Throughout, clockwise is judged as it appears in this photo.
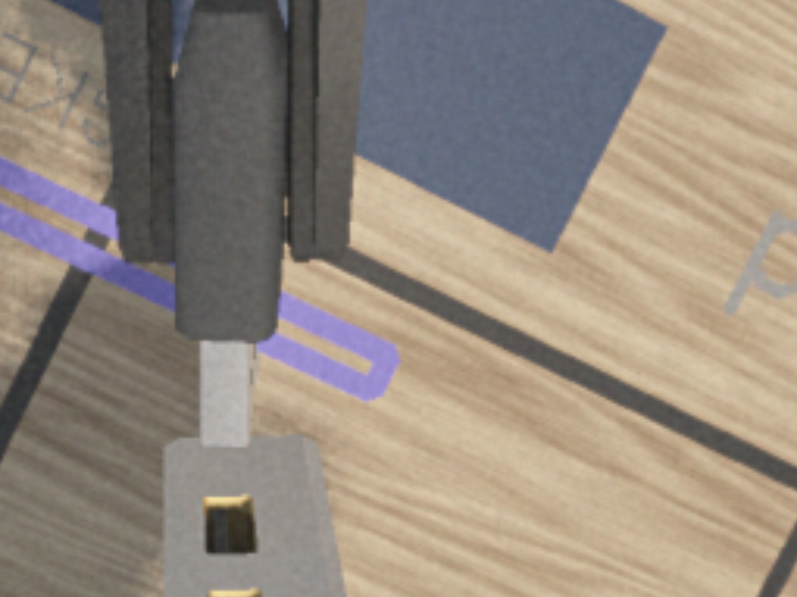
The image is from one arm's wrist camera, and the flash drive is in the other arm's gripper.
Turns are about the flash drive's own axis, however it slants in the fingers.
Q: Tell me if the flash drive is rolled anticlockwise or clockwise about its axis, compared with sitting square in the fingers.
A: Clockwise
